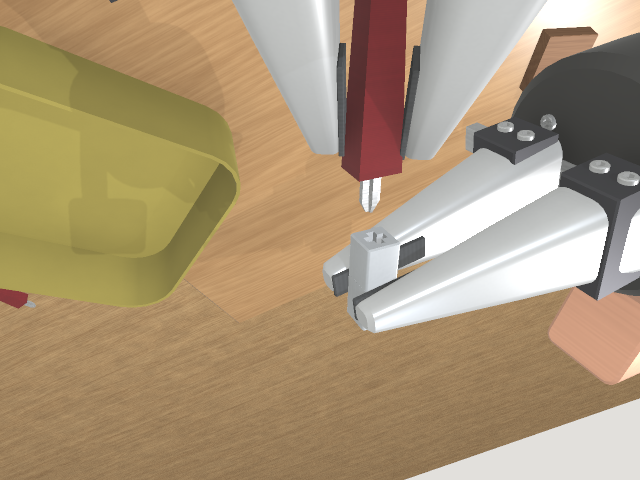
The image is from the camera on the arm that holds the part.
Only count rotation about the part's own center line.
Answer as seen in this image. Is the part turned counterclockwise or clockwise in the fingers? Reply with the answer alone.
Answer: Counterclockwise
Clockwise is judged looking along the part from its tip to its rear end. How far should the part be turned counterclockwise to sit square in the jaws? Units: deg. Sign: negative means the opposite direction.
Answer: 31
